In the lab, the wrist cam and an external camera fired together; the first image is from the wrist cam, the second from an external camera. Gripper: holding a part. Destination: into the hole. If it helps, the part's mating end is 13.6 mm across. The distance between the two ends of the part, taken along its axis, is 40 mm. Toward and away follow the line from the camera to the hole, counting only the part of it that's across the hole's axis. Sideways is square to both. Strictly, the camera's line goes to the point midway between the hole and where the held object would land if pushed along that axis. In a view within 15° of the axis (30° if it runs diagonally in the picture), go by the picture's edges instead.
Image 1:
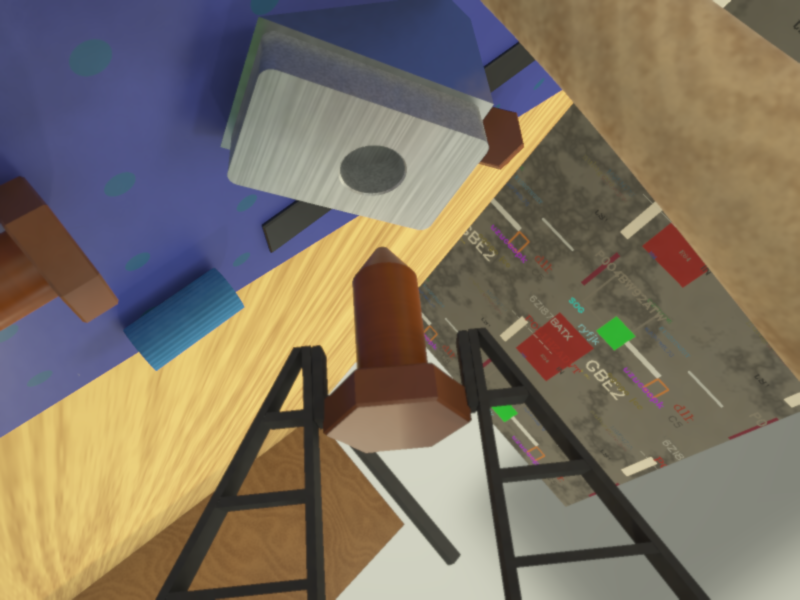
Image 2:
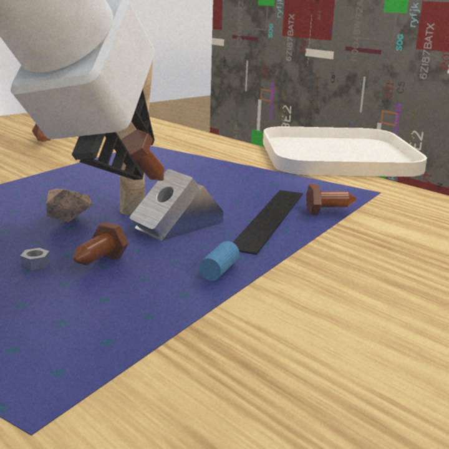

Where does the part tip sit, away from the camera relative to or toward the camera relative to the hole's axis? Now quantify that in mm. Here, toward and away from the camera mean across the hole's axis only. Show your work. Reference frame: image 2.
Image 2: tip at (162, 179), hole at (164, 194)
Image 1: tip at (382, 251), hole at (372, 171)
Let g be the gap along the axis, d the offset away from image 2's camera, and s the offset to the right in image 2
s ≈ 5.8 mm
In image 2 it looks 9.6 mm out along the axis: 0.78 g + 0.62 d = 9.6
In image 1 it looks 16.8 mm out along the axis: 0.7 g - 0.5 d + 0.51 s = 16.8
Solving: g = 16.2 mm, d = -4.9 mm
Answer: toward, 4.9 mm
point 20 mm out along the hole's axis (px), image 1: (378, 242)
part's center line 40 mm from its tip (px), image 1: (398, 428)
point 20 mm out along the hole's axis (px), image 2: (150, 178)
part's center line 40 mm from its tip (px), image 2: (131, 143)
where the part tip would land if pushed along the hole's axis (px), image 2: (173, 192)
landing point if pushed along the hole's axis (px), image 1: (376, 195)
